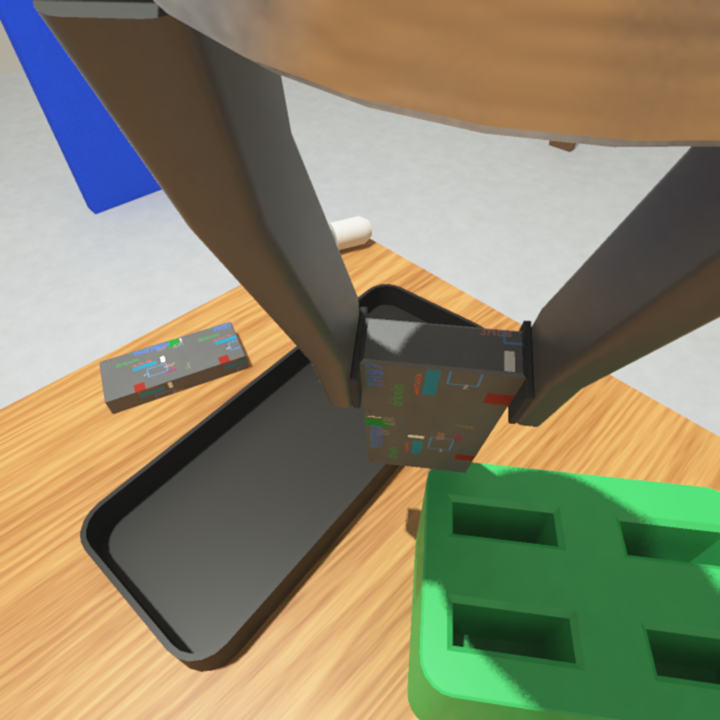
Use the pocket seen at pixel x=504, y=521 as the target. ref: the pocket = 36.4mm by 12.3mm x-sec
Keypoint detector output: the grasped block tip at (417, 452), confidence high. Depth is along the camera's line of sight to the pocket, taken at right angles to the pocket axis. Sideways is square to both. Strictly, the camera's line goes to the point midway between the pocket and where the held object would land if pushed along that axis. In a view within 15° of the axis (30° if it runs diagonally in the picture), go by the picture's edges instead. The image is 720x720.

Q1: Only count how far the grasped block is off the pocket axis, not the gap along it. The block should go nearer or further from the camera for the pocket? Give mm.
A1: Nearer, 10.8 mm.

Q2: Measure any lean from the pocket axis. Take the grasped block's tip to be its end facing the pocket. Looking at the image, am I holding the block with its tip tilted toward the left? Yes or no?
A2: Yes

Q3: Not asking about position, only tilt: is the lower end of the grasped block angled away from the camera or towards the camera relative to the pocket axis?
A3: Away

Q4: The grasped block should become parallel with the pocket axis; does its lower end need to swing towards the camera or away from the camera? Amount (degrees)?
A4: Towards, 16 degrees

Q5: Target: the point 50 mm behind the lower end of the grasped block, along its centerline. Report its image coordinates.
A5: (429, 403)

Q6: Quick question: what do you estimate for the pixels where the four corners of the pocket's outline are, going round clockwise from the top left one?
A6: (453, 499), (554, 510), (560, 544), (453, 531)

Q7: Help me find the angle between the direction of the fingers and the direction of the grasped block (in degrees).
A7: 0 degrees

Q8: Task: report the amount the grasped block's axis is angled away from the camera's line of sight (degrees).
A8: 16 degrees

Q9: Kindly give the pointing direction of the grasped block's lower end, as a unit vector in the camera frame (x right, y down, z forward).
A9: [0.04, 0.45, 0.89]

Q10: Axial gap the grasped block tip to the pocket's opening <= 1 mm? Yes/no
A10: No

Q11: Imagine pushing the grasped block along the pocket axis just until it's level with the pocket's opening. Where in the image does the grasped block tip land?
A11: (415, 463)

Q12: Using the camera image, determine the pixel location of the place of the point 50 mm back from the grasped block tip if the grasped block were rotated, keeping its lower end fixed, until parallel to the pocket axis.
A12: (429, 363)
